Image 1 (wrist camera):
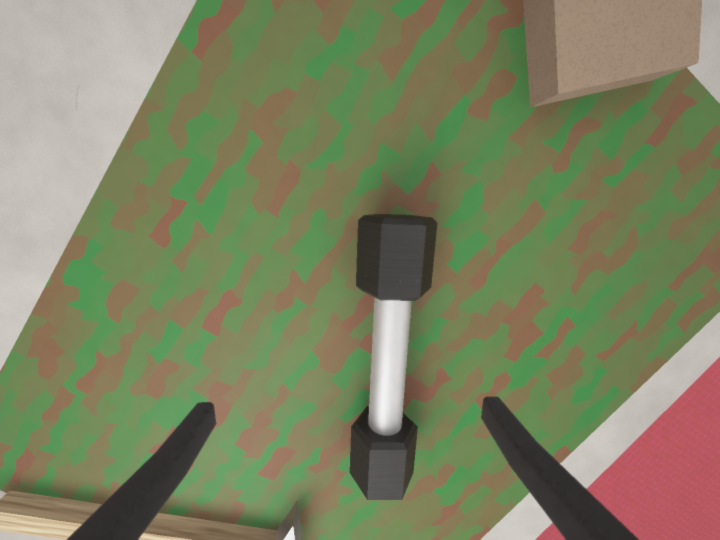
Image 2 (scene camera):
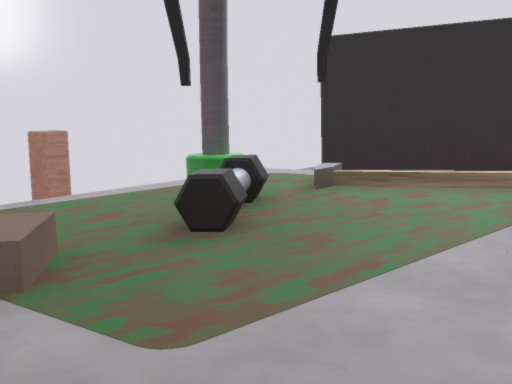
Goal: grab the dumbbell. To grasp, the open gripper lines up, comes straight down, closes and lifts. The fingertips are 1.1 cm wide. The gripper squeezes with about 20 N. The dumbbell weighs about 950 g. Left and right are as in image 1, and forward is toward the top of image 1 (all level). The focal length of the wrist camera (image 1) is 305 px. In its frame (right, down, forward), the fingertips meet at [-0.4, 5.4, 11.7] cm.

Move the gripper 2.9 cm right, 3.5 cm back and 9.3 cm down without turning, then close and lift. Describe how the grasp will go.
It's held firmly, and lifts cleanly.

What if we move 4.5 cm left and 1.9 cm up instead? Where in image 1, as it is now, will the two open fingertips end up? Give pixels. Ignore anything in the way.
[43, 459] and [368, 451]

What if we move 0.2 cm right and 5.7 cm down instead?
[261, 342] and [442, 340]

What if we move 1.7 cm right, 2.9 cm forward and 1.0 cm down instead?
[262, 330] and [521, 327]

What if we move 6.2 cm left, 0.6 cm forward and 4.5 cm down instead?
[129, 345] and [329, 342]

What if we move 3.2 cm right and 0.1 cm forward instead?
[300, 409] and [562, 404]

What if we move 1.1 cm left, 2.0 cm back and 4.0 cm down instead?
[230, 394] and [426, 391]
